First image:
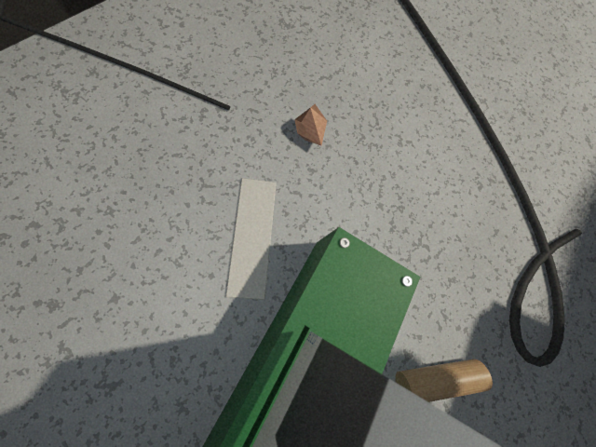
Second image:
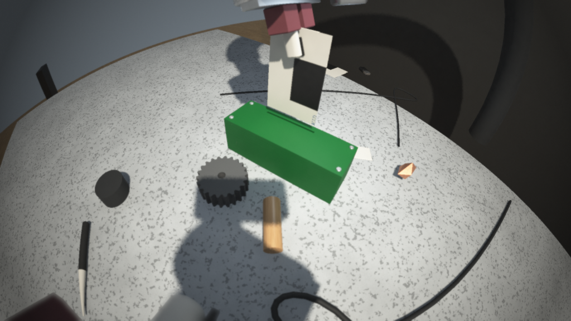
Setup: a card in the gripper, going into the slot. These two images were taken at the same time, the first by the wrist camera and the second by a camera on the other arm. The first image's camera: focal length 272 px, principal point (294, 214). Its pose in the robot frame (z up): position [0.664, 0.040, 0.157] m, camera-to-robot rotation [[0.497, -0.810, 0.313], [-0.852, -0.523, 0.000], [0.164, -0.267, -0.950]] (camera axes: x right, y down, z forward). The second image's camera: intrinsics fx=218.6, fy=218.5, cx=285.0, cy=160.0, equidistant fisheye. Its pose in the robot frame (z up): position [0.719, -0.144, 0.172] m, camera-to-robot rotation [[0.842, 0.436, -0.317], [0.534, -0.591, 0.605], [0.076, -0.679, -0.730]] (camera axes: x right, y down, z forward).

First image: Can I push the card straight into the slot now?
Yes. It's lined up and straight, so push it straight in.
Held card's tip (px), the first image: (274, 406)
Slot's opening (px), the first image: (271, 396)
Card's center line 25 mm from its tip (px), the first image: (283, 444)
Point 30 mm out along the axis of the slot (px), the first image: (281, 438)
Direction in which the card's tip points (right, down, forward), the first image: [-0.17, 0.27, 0.95]
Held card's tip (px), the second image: (290, 115)
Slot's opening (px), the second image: (289, 121)
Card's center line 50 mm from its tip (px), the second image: (295, 67)
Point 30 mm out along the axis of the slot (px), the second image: (292, 95)
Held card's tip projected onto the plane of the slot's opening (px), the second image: (289, 121)
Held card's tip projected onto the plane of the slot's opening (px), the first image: (272, 397)
